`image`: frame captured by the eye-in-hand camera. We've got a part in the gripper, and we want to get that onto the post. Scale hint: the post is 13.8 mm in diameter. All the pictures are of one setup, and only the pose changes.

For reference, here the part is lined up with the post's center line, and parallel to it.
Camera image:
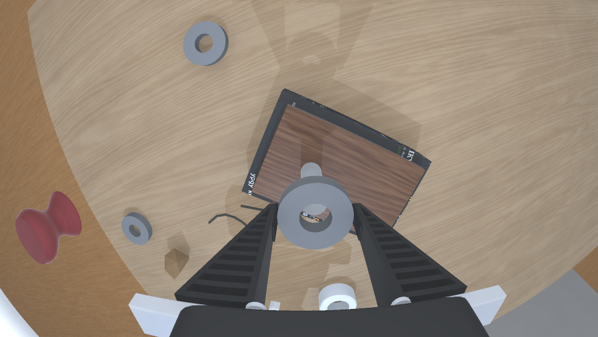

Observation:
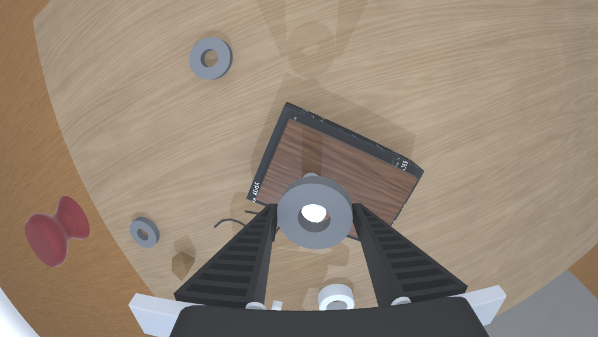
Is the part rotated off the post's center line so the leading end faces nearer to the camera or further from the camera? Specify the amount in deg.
0°
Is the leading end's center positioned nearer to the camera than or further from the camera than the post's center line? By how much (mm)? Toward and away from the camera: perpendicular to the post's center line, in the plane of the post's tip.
11.2 mm nearer
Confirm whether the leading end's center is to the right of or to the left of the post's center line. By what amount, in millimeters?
1.3 mm right
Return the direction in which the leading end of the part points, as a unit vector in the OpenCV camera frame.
[0.16, -0.35, 0.92]

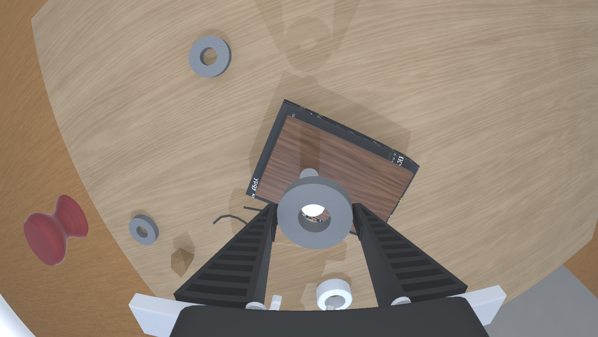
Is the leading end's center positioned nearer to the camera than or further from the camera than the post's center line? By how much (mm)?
9.8 mm nearer
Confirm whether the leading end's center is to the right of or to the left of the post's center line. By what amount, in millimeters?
1.4 mm right
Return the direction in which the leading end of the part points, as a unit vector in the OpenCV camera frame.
[0.15, -0.35, 0.92]

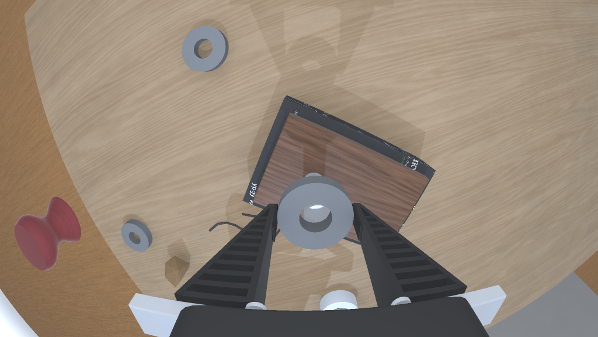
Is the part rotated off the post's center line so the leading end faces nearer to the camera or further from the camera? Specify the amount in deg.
0°
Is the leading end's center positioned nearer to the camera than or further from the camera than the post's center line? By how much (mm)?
5.2 mm nearer
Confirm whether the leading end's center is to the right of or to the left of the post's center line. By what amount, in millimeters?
1.0 mm left
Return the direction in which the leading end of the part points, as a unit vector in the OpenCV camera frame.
[0.00, -0.33, 0.94]
